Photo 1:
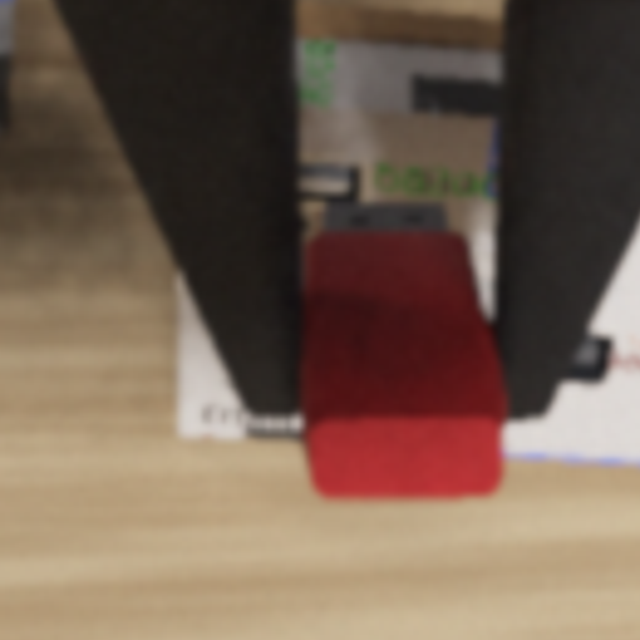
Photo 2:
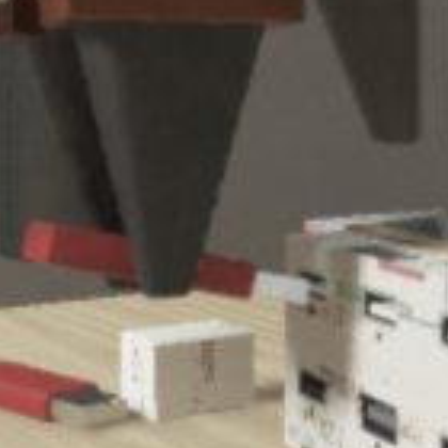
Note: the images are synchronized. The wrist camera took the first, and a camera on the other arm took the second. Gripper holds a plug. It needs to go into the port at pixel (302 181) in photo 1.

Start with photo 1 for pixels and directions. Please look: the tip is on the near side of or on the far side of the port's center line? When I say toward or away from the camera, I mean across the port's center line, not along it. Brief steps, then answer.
Photo 1: tip at x=384, y=222, port at x=302, y=181
Photo 2: tip at x=294, y=289, port at x=312, y=285
Let g be the gap along the axis, d the offset away from photo 1's camera, and s the offset to the right in photo 1
s ≈ 8.6 mm
In photo 1 it looks 3.2 mm out along the axis: 0.53 g + 0.85 d - 0.04 s = 3.2
In photo 2 it looks 3.6 mm out along the axis: 0.9 g + 0.08 d - 0.42 s = 3.6
Solving: g = 8.1 mm, d = -0.9 mm
Final answer: Near side
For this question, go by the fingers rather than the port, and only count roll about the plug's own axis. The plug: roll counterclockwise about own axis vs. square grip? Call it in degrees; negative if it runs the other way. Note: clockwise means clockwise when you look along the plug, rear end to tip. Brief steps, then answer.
Across its tip, its midline runs from x=323, y=222 to x=444, y=221
Square in the fingers, that would run from x=323, y=222 to x=444, y=222
So it's rolled about 0°
Final answer: 0
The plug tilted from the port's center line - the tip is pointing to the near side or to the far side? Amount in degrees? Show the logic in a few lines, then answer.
Tip at x=384, y=222
50 mm back along its center line: x=406, y=454
If it were straight, that would be at x=376, y=586
The difference has a component of 119.3 px to the near side
At about 9.76 px/mm, that's 119.3 / 9.76 = 12.2 mm
Its rear end leans asin(12.2 / 50) = 14° that way, so its tip points to the far side
Final answer: Far side, 14 degrees
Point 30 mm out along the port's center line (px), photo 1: x=284, y=360
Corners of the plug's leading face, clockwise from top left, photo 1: x=323, y=201, x=444, y=200, x=444, y=243, x=324, y=244
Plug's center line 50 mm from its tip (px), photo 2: x=42, y=242
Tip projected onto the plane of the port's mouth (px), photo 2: x=331, y=286
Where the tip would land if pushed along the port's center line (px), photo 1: x=385, y=178
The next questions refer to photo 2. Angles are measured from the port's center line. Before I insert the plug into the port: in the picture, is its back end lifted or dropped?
Lifted
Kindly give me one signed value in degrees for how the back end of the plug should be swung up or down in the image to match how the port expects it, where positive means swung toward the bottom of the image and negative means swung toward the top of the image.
+14°
